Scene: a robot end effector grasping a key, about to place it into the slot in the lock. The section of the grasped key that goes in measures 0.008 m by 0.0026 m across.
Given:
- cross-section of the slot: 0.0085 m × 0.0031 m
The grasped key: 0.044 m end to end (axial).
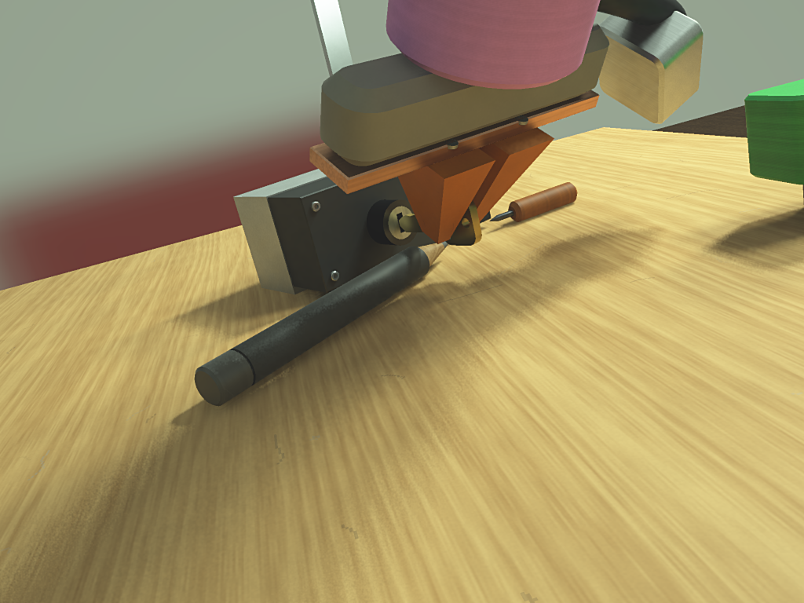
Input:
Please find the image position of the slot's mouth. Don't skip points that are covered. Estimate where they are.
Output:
(401, 222)
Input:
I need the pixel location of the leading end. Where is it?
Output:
(401, 222)
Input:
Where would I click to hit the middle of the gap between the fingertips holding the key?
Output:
(447, 231)
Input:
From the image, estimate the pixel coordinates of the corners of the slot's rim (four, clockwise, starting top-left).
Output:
(396, 214), (401, 212), (406, 230), (400, 233)
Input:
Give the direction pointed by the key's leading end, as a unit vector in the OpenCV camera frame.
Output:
[-0.64, -0.08, 0.76]
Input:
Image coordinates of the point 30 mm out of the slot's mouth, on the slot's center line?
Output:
(448, 224)
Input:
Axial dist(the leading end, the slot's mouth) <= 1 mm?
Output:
Yes
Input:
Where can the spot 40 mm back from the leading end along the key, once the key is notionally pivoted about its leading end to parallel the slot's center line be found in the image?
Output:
(466, 224)
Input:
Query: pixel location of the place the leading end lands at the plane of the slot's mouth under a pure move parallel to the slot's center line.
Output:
(401, 222)
